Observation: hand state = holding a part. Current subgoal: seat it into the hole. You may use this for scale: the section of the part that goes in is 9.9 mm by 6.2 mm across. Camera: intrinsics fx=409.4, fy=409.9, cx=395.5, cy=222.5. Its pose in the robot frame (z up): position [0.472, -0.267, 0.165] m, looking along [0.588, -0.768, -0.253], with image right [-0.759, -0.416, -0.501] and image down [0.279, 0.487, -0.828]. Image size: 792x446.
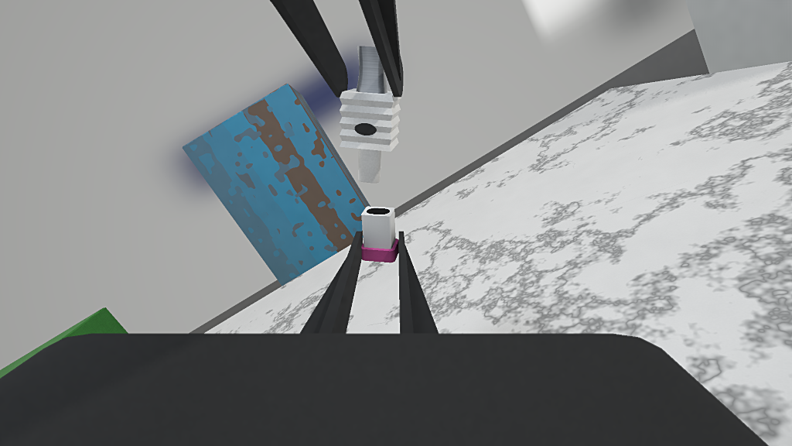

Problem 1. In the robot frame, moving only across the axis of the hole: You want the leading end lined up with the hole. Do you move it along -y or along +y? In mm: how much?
-y, 6 mm

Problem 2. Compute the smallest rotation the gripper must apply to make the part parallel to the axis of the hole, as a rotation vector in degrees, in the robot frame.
[-4, 4, -2]

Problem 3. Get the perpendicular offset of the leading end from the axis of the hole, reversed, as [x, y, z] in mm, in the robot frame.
[0.0, -6.1, -0.7]

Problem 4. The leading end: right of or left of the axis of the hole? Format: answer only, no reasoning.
left

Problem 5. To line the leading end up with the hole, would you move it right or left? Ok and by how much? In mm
right, 3 mm

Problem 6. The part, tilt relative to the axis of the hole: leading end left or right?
left

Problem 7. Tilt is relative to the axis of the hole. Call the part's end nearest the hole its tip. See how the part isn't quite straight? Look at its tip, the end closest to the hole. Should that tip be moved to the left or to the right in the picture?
Right

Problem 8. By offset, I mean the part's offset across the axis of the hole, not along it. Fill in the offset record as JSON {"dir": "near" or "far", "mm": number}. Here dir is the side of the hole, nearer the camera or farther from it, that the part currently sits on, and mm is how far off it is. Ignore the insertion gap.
{"dir": "near", "mm": 5}

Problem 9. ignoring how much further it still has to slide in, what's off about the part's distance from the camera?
it's too close
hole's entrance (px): (378, 211)
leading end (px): (369, 180)
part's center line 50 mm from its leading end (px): (372, 60)
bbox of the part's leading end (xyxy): [358, 178, 379, 183]

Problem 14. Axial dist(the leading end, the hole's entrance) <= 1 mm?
no
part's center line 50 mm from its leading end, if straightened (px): (361, 60)
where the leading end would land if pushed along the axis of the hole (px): (371, 216)
